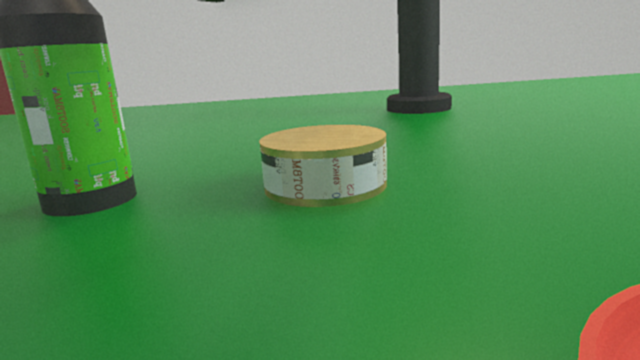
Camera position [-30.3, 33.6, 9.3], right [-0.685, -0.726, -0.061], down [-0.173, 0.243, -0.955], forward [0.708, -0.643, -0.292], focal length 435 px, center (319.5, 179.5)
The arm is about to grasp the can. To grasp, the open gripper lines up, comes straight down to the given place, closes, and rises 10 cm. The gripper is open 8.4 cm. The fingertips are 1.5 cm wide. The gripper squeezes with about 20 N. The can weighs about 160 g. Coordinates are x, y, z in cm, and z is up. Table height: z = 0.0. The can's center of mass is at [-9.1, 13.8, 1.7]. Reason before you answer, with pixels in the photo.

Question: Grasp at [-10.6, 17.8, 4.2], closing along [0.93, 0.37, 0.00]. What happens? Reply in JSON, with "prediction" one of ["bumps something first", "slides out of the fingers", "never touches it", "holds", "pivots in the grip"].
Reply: Open fingertips: [233, 136] and [359, 140]
Their height above the table: 4.2 cm
Way in: clear.
Between the pads: nothing. They close 0.7 cm short of it.
Answer: {"prediction": "never touches it"}
